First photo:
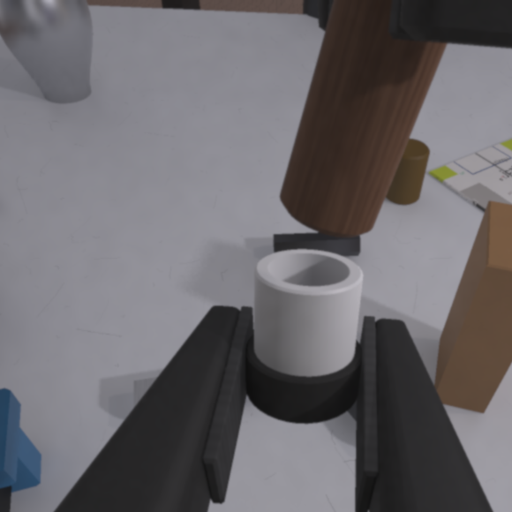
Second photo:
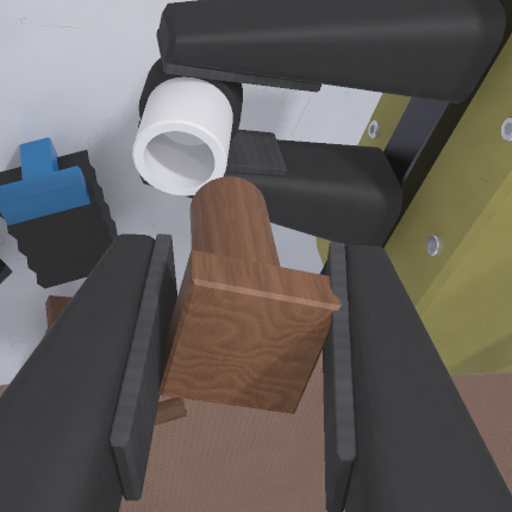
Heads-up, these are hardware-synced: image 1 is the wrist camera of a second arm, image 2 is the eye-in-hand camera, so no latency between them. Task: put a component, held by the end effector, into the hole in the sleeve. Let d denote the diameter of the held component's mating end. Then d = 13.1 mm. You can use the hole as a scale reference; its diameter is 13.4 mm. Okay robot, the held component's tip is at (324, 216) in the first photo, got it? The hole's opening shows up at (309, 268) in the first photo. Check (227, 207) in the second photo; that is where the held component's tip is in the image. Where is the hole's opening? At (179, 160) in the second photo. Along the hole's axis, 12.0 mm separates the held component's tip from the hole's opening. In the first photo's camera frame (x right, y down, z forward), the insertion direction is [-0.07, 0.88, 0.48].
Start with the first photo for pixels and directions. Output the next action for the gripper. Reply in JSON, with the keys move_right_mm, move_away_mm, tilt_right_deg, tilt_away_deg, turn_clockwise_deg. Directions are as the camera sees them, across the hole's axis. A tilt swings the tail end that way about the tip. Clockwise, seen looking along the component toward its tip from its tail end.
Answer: {"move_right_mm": -1.8, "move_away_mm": 9.9, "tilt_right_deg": -14, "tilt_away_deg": 6, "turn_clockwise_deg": 0}

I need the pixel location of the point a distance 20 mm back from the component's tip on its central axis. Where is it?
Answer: (378, 58)

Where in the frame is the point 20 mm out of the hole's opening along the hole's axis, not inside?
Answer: (316, 140)

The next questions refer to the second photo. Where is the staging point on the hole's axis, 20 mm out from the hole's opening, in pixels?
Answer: (162, 234)

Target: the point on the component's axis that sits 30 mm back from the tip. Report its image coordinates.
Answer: (242, 314)

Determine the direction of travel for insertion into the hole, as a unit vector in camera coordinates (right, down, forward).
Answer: [0.06, -0.69, 0.73]

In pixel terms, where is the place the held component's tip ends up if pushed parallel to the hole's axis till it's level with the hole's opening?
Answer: (233, 165)

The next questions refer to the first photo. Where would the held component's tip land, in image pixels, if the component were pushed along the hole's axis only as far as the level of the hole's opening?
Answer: (319, 296)

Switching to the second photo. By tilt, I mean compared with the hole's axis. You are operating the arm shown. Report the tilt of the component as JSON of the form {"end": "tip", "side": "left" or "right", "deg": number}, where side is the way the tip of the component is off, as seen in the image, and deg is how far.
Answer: {"end": "tip", "side": "left", "deg": 6.4}

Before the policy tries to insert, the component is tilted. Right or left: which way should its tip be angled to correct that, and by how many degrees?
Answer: Right, 6.4 degrees

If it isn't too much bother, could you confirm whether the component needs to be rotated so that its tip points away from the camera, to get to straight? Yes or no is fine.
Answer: No

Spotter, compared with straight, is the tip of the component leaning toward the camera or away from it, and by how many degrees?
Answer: Away from the camera, 13.5°
